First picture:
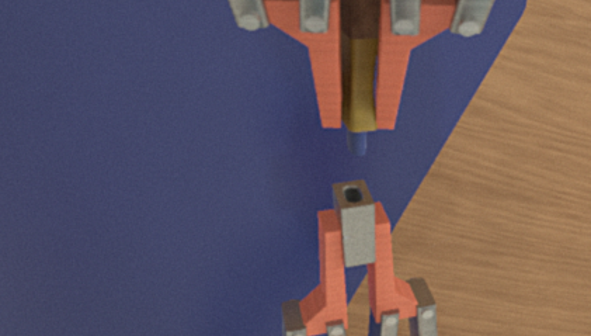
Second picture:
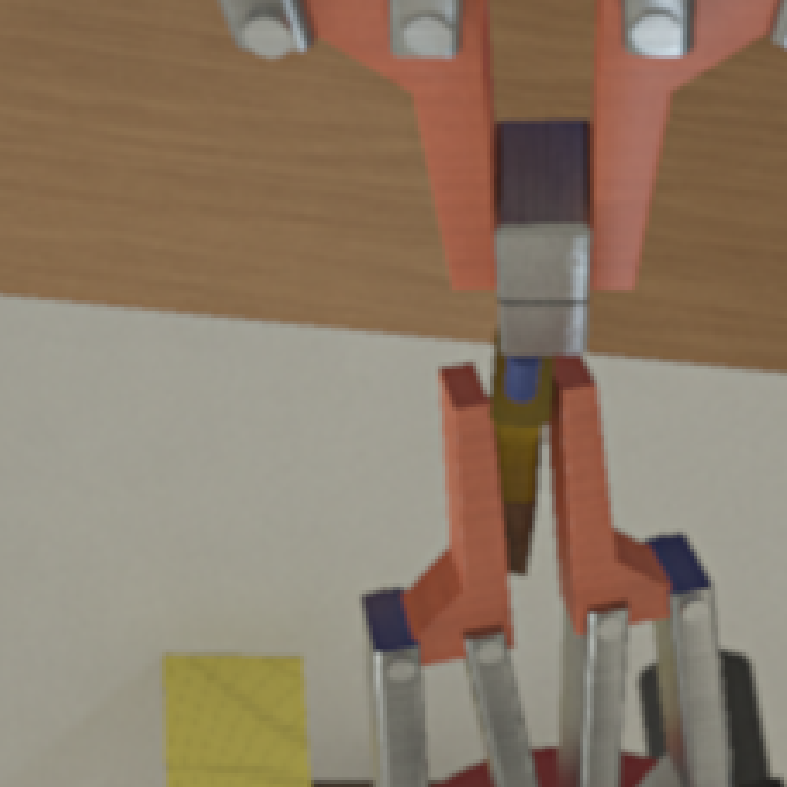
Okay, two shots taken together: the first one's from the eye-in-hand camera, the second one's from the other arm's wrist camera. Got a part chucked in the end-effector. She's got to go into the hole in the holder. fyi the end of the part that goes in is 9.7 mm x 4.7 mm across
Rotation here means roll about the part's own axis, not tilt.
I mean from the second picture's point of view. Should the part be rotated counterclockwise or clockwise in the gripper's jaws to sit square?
counterclockwise
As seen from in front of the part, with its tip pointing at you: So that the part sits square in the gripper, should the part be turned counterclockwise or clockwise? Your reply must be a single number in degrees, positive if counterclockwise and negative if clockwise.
+17
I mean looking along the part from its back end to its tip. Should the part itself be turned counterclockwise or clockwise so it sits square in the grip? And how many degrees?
17° clockwise
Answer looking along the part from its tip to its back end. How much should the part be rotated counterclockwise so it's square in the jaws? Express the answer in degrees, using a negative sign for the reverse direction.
+17
